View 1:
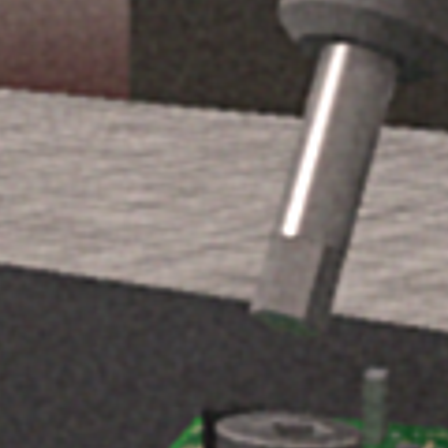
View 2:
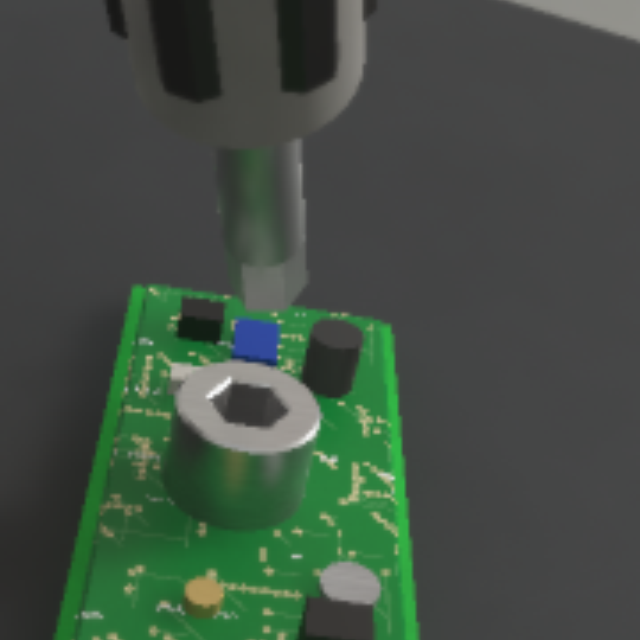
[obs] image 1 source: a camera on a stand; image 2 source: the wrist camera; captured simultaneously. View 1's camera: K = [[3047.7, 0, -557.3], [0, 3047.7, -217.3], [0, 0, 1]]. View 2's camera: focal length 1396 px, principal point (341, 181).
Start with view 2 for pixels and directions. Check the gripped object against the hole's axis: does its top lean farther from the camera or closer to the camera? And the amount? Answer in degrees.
25° closer
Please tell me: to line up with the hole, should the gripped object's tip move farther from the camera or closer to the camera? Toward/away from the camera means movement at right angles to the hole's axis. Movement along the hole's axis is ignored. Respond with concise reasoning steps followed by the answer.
View 2: lower end at (268, 285), hole at (249, 402)
View 1: lower end at (285, 326), hole at (289, 428)
Let g be the gap along the axis, d the offset away from view 2's camera, and s the offset to the right in view 2
s ≈ -0.6 mm
In view 2 it looks 13.7 mm out along the axis: 0.81 g + 0.59 d = 13.7
In view 1 it looks 11.9 mm out along the axis: 0.98 g - 0.21 d + 0.05 s = 11.9
Solving: g = 13.3 mm, d = 5.0 mm
Answer: closer
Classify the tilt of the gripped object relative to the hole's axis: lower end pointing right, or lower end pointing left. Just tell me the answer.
right
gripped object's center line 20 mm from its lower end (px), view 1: (329, 170)
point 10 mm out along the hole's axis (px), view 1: (290, 345)
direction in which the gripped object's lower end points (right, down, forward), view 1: [-0.34, 0.90, -0.28]
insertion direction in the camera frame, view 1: [0.00, 1.00, 0.02]
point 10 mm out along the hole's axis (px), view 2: (263, 332)
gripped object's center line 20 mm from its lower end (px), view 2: (258, 177)
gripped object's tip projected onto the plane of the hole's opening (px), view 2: (249, 377)
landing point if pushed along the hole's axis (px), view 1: (285, 436)
